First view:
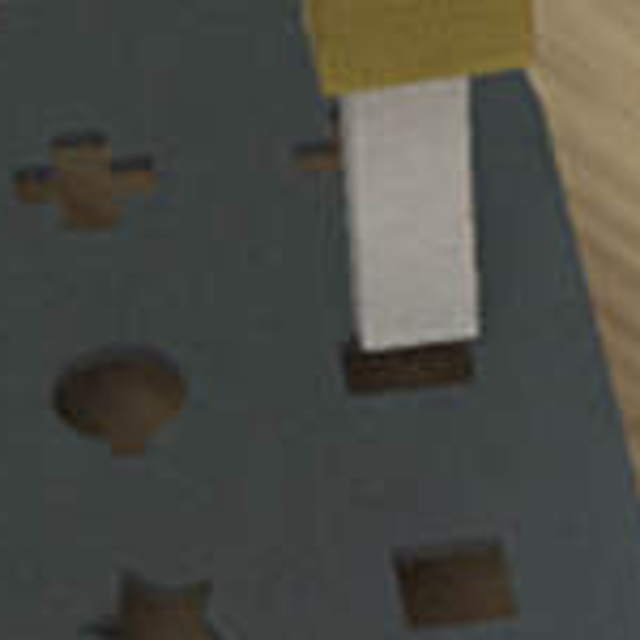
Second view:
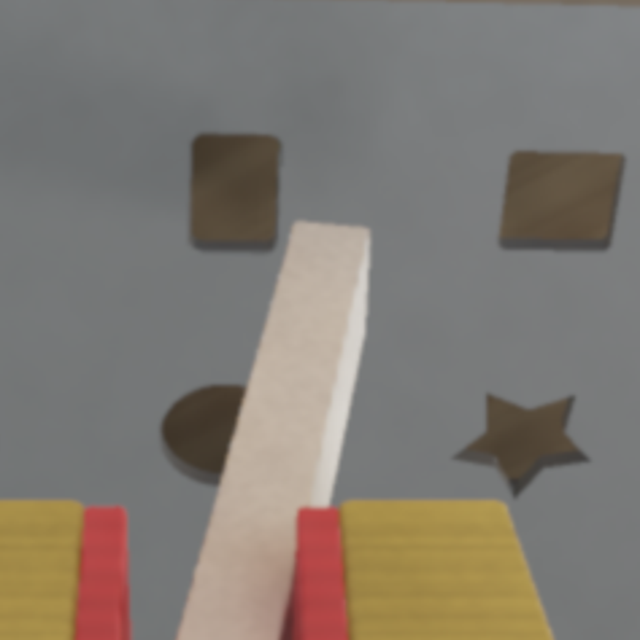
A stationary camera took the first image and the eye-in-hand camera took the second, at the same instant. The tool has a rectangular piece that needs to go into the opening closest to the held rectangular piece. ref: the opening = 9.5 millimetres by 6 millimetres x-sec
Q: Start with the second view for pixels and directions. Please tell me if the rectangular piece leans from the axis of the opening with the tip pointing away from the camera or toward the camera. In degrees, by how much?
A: Away, 1 deg

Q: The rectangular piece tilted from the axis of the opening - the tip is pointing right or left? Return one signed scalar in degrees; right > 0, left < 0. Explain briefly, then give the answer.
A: Tip at (330, 276)
30 mm back along its center line: (255, 583)
If it were straight, that would be at (360, 591)
The difference has a component of 104.3 px left
At about 19.2 px/mm, that's 104.3 / 19.2 = 5.4 mm
Its back end leans asin(5.4 / 30) = 10° that way, so its tip points right
Answer: 10

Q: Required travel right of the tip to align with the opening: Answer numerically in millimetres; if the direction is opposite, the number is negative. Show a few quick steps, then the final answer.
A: Tip at (330, 276), opening at (234, 195)
Gap along the axis ≈ 10.0 mm
Pushed straight in, it lands at (322, 198)
Its miss has a component of 88.3 px right
Scale that way ≈ 14.45 px/mm
Offset = 88.3 / 14.45 = 6.1 mm
Answer: -6.1

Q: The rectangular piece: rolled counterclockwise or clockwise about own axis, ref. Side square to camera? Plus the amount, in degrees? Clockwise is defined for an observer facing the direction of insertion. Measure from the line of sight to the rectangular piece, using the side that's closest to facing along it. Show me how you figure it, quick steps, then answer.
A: Across its tip, its midline runs from (293, 272) to (367, 280)
Square to the camera, that would run from (294, 267) to (366, 285)
So it's rolled about 9° counterclockwise
Answer: Counterclockwise, 9 deg
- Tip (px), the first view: (415, 327)
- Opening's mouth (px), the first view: (406, 359)
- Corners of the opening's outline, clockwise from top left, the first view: (337, 338), (462, 324), (475, 381), (349, 395)
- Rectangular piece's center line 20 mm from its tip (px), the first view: (403, 101)
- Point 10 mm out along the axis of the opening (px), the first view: (404, 268)
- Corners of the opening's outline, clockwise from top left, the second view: (192, 134), (280, 136), (274, 253), (189, 251)
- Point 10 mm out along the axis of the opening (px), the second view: (235, 273)
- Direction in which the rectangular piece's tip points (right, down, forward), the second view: [0.18, -0.56, 0.81]
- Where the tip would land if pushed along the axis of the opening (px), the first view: (417, 418)

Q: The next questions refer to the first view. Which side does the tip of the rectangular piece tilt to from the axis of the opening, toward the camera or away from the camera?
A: Toward

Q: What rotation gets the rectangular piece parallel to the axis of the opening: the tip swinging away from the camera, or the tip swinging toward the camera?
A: Away
